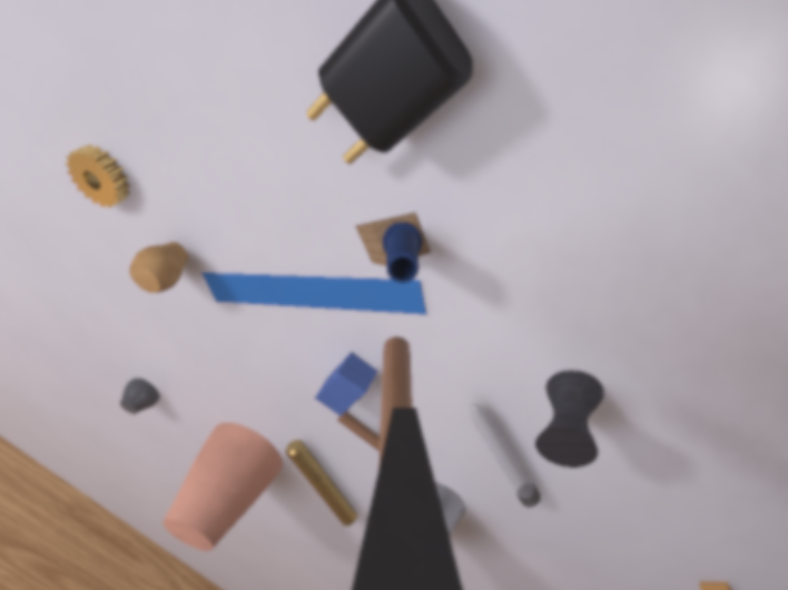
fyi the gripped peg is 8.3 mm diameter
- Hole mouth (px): (402, 268)
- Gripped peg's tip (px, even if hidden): (396, 347)
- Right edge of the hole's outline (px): (415, 268)
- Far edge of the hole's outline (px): (402, 280)
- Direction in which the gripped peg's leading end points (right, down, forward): [-0.01, -0.55, 0.84]
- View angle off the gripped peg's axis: 32.3°
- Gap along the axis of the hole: 47.7 mm
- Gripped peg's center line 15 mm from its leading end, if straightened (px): (396, 377)
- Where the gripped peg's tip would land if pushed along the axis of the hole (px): (397, 275)

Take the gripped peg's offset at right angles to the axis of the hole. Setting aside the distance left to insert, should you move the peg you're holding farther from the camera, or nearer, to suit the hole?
Nearer

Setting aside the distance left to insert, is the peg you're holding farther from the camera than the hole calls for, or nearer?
Farther

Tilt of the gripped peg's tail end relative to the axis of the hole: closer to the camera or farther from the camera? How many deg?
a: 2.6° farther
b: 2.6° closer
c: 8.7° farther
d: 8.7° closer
b

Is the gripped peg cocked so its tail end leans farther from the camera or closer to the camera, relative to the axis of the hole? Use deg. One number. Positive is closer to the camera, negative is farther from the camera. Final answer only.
2.6
